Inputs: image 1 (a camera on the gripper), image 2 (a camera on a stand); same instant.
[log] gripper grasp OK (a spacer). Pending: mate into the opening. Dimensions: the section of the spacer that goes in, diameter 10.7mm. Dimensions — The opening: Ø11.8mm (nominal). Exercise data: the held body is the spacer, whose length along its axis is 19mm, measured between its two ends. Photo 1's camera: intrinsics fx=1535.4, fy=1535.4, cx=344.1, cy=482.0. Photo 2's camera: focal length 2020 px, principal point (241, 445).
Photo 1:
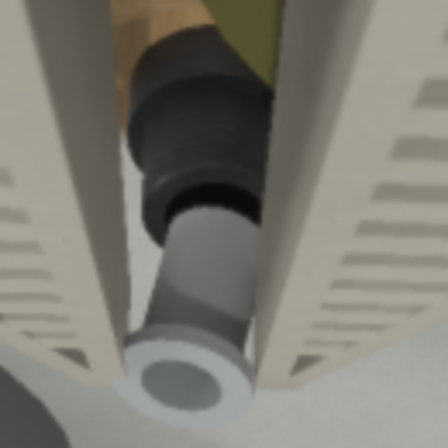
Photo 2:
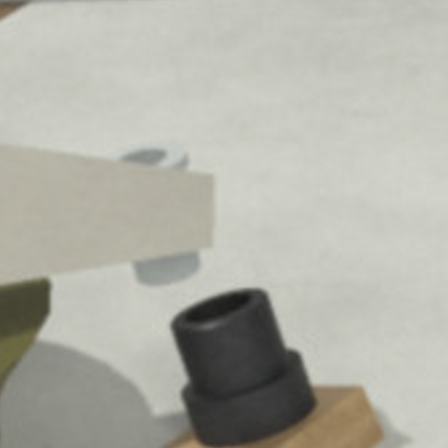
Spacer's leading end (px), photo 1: (218, 242)
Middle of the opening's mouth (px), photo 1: (216, 219)
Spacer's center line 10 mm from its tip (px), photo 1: (199, 314)
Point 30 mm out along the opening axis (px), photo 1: (214, 436)
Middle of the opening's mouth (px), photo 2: (218, 307)
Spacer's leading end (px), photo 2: (168, 271)
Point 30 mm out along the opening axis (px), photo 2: (158, 133)
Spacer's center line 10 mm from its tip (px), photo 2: (154, 214)
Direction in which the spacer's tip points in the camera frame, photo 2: [0.20, 0.85, 0.48]
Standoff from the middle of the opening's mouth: 9.1 mm
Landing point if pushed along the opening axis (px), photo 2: (186, 322)
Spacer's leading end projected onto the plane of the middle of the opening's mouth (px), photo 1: (218, 181)
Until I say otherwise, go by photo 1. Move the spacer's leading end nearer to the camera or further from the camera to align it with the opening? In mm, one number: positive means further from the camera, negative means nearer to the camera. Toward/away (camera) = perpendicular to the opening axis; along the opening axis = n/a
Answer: 6.1
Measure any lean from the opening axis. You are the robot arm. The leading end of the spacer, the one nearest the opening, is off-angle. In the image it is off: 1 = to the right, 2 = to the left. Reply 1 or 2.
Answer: 1
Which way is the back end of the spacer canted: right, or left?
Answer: It's canted left.
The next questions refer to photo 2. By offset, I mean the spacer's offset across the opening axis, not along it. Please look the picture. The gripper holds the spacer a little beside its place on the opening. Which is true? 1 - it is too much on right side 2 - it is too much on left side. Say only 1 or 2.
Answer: 2
